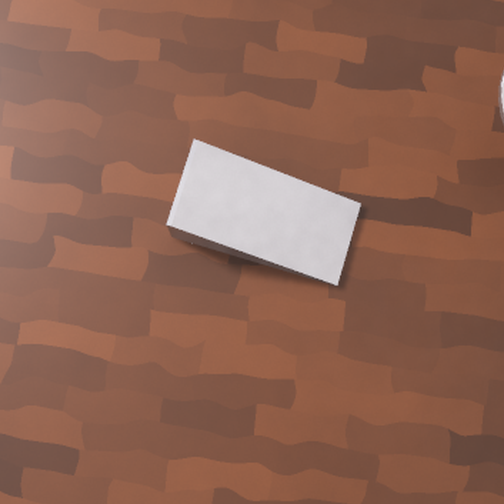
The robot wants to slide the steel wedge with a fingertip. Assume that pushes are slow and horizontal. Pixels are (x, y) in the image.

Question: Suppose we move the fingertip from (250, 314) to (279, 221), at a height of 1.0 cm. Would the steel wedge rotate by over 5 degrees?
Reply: Yes
